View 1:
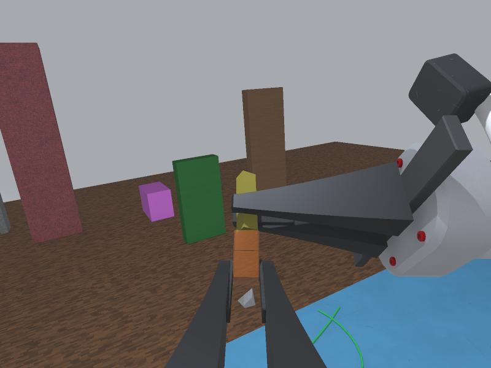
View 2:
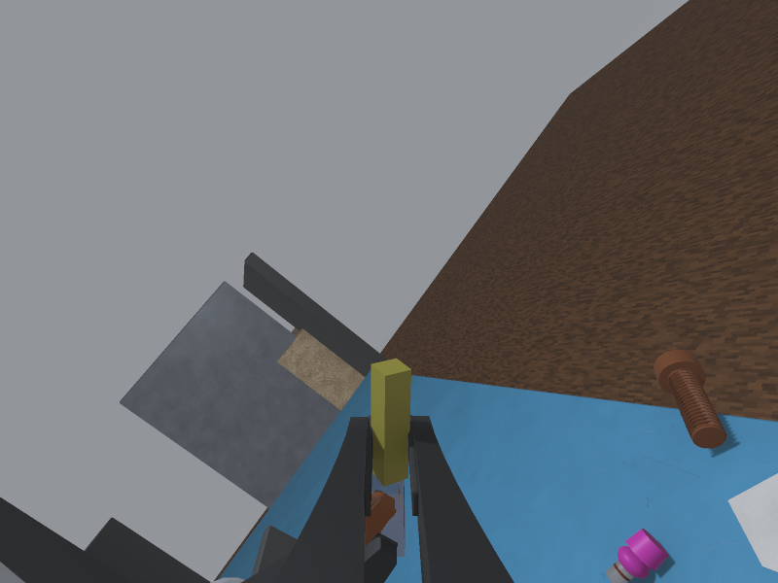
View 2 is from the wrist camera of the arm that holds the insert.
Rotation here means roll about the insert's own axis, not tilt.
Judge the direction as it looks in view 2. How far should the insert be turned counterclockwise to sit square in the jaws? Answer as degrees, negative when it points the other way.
-29
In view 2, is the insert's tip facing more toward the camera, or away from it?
Away
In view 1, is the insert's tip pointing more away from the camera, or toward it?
Toward
